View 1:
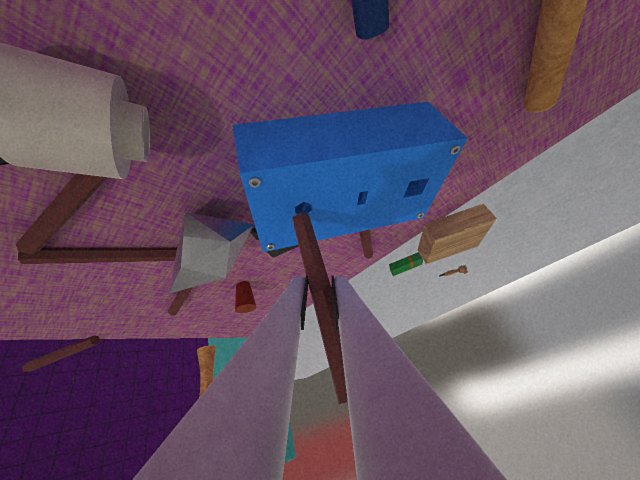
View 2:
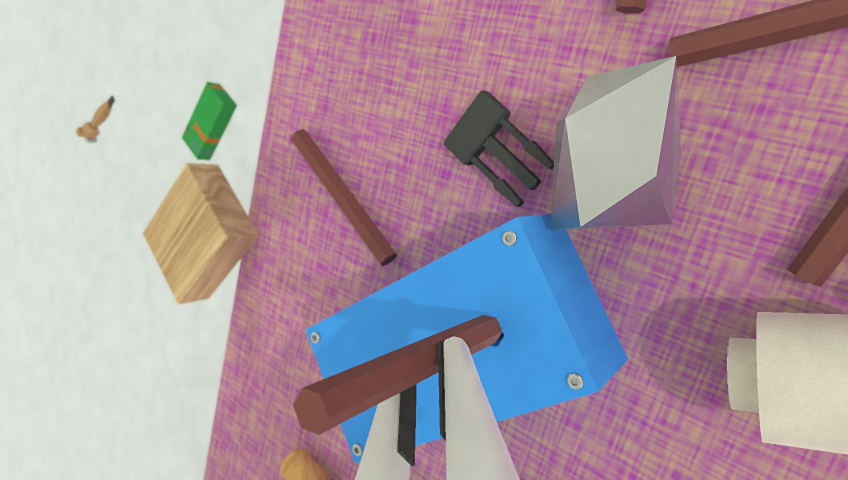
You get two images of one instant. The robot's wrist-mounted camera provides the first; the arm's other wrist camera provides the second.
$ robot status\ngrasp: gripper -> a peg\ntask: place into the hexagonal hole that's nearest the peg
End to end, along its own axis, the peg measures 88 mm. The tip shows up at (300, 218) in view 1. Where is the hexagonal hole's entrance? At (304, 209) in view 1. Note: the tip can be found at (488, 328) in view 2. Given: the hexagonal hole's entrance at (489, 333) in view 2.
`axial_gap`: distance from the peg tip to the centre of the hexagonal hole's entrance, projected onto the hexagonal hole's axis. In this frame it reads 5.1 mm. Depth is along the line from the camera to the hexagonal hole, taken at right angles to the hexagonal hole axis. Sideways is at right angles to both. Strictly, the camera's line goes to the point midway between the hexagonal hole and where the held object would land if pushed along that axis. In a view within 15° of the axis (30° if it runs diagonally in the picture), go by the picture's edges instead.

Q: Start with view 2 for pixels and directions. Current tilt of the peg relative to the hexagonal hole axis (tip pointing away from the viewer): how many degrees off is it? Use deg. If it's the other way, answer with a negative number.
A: +1.4
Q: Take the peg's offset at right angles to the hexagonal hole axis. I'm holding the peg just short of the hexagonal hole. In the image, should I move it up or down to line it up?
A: down
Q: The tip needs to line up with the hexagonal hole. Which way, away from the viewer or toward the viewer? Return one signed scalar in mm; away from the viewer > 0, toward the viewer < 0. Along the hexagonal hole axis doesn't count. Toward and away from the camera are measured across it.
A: +3.3
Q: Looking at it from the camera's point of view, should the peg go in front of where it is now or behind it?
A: behind
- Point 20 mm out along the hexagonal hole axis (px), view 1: (313, 236)
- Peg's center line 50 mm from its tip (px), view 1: (324, 302)
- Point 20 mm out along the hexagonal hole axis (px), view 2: (462, 346)
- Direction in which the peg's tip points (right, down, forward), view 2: [0.54, -0.06, 0.84]
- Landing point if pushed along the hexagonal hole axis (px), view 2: (495, 325)
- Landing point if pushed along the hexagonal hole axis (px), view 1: (298, 212)
